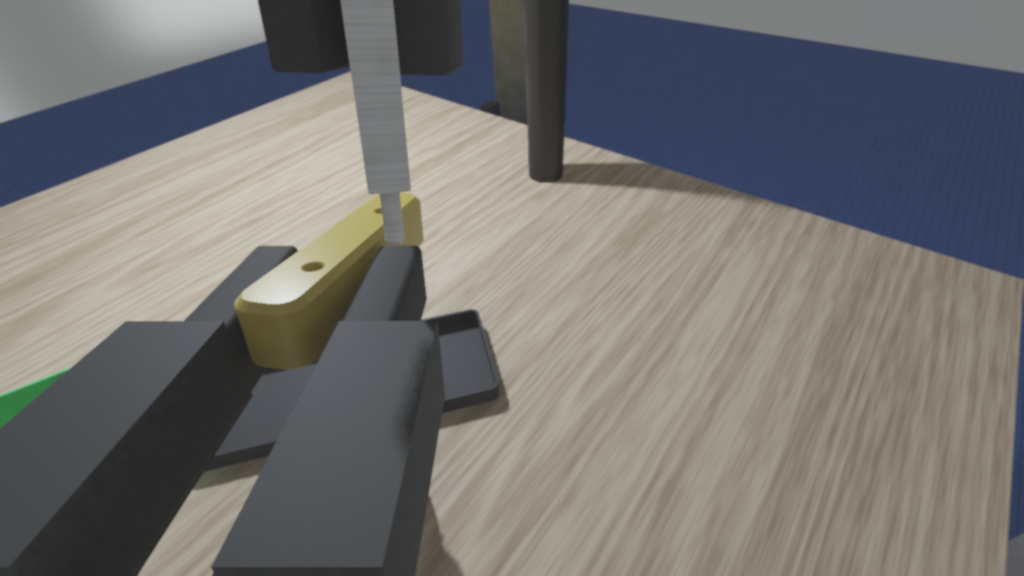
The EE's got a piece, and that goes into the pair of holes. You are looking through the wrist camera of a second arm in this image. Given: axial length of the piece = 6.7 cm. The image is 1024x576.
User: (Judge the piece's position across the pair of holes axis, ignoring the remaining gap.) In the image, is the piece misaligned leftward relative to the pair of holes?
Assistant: No

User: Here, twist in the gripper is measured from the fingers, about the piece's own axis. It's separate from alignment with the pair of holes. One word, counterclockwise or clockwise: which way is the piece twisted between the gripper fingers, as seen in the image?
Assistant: counterclockwise

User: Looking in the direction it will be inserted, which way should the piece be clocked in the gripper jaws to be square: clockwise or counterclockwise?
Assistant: Clockwise

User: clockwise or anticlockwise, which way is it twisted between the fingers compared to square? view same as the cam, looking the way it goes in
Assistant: anticlockwise

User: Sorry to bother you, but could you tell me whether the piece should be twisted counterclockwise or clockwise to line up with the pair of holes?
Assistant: Clockwise

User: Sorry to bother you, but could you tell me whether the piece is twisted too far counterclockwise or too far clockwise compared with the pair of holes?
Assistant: Counterclockwise
